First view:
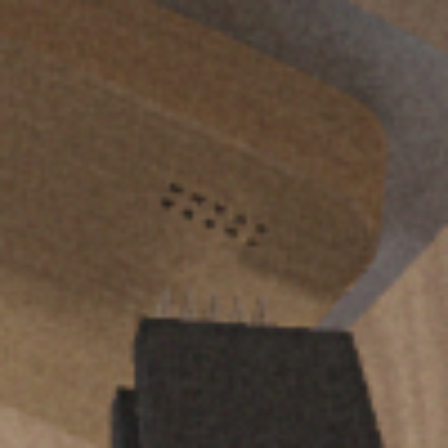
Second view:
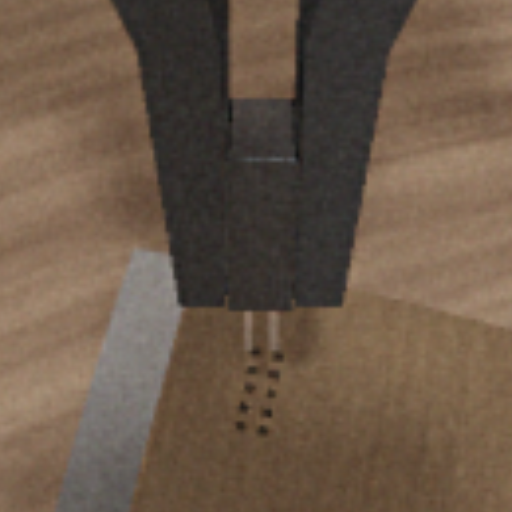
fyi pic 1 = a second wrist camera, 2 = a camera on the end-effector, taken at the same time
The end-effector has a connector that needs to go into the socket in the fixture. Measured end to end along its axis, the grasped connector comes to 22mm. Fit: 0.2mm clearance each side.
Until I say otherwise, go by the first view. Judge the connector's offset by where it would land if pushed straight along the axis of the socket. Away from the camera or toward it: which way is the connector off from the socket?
toward

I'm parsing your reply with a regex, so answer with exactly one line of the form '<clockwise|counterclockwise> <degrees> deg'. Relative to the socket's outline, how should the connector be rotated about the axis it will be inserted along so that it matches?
clockwise 9 deg

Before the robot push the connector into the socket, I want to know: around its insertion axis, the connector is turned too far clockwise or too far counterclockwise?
Too far counterclockwise

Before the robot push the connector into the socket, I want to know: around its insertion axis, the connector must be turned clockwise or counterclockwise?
Clockwise

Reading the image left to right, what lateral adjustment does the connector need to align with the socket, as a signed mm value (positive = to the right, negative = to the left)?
-1.9 mm

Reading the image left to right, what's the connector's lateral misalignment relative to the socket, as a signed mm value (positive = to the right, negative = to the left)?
+1.9 mm

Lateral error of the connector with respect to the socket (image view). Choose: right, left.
Right

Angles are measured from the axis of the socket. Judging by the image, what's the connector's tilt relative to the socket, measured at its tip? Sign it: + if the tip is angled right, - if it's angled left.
-19°
